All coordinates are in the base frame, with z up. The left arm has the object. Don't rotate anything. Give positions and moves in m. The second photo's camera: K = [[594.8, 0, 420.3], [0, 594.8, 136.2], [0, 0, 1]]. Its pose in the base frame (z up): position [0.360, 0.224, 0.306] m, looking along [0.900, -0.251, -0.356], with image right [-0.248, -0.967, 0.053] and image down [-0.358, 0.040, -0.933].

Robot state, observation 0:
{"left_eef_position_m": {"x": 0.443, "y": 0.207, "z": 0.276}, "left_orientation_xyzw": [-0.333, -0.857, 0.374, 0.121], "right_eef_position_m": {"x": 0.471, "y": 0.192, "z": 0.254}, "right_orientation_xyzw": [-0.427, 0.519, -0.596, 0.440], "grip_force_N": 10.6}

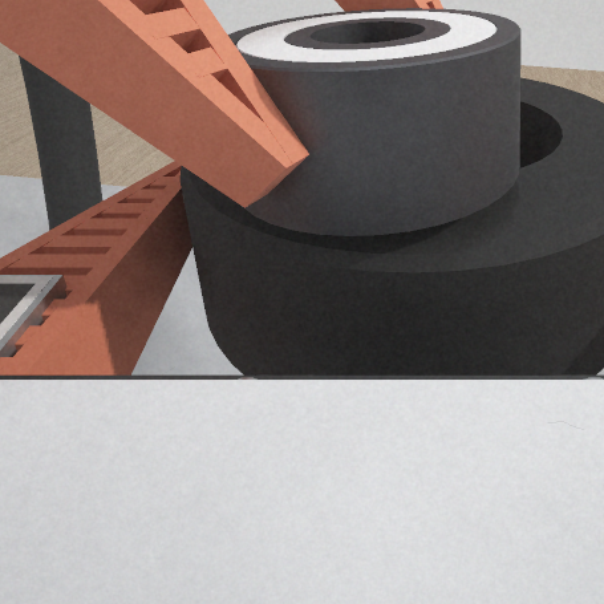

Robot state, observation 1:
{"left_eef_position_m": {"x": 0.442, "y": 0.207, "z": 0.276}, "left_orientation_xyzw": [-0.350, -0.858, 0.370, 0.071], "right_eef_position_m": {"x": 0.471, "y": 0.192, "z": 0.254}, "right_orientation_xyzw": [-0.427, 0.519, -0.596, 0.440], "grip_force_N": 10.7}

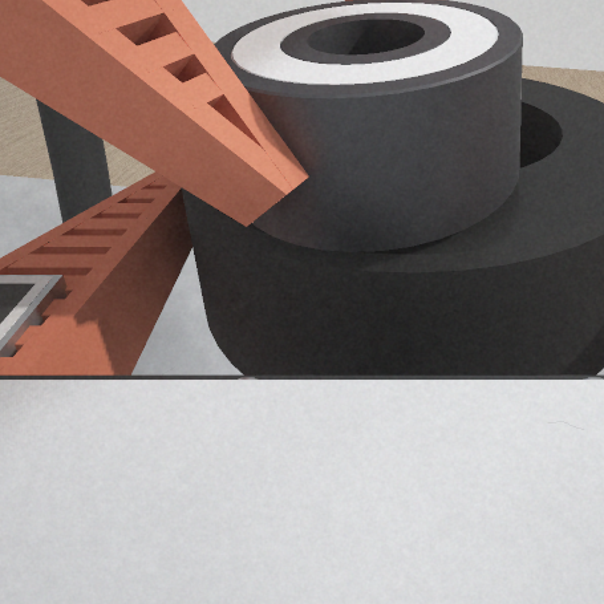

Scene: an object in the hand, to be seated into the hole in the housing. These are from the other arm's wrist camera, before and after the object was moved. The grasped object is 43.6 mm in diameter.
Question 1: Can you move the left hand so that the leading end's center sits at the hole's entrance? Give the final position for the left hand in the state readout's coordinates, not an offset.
{"x": 0.462, "y": 0.190, "z": 0.274}
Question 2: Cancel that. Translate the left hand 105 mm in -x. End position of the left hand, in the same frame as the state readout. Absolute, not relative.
{"x": 0.337, "y": 0.207, "z": 0.276}
